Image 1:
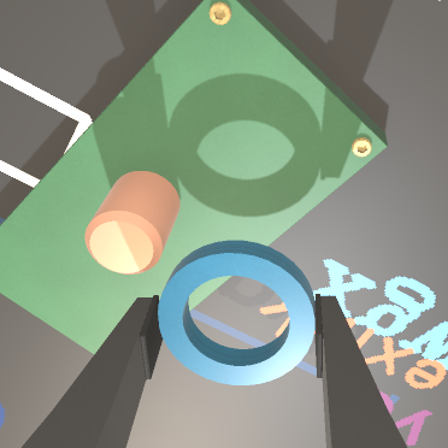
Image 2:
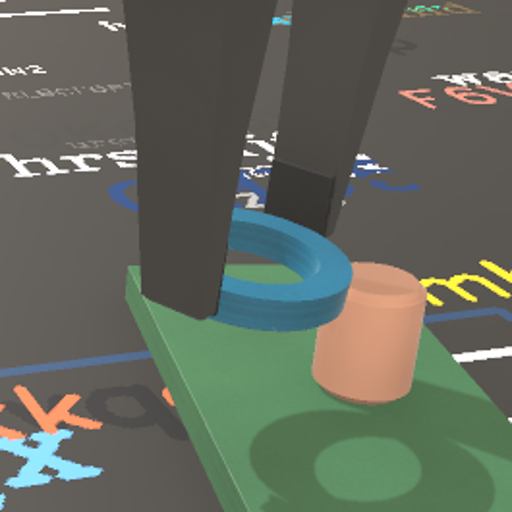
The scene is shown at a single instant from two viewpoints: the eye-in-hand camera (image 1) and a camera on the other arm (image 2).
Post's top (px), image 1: (121, 247)
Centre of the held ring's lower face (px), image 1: (239, 306)
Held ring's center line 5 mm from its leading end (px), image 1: (237, 317)
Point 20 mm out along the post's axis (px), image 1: (96, 296)
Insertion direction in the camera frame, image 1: [0.03, -0.46, 0.89]
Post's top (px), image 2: (377, 278)
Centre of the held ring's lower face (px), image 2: (241, 280)
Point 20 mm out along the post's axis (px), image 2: (391, 192)
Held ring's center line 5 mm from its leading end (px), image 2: (247, 259)
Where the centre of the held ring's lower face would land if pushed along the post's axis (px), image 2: (239, 303)
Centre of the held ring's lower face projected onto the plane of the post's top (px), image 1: (242, 294)
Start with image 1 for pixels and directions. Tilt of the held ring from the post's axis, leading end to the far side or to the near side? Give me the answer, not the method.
Far side
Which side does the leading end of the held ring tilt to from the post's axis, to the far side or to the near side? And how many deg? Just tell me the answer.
Far side, 6°
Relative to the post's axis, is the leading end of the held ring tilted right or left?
Right
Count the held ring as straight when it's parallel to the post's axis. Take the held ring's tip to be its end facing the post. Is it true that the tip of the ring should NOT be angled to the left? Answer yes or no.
no
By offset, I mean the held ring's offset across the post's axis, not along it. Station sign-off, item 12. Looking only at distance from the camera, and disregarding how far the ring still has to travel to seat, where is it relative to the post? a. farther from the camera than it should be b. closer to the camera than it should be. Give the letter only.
a
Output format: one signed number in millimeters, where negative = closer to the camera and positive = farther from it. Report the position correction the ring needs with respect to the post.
-3.2
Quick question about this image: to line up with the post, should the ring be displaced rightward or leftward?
It should be displaced leftward.
